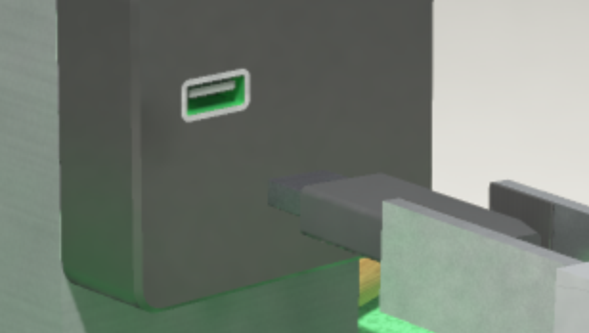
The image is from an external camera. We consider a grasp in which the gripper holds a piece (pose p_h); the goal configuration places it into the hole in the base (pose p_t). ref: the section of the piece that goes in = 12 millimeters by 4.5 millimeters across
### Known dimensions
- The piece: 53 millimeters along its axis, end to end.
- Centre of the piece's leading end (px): (296, 187)
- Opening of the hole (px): (215, 95)
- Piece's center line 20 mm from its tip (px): (371, 213)
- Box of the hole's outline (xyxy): [185, 74, 244, 116]
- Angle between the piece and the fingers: 0°
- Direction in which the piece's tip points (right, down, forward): [-0.68, -0.20, 0.71]
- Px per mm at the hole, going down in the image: 5.9
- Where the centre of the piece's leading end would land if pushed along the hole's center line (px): (219, 162)
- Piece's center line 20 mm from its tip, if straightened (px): (377, 213)
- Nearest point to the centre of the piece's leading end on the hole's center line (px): (293, 118)

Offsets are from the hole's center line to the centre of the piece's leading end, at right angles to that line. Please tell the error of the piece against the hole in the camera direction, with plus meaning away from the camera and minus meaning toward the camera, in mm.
+5.3 mm

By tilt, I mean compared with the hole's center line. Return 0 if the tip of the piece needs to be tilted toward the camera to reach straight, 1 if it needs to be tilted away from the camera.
0

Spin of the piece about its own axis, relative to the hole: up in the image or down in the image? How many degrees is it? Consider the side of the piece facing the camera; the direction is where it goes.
Up, 2°

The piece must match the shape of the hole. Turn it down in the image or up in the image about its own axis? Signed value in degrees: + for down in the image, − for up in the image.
2

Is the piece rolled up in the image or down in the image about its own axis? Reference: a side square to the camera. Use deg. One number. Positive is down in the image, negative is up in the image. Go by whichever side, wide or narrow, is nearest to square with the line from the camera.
23
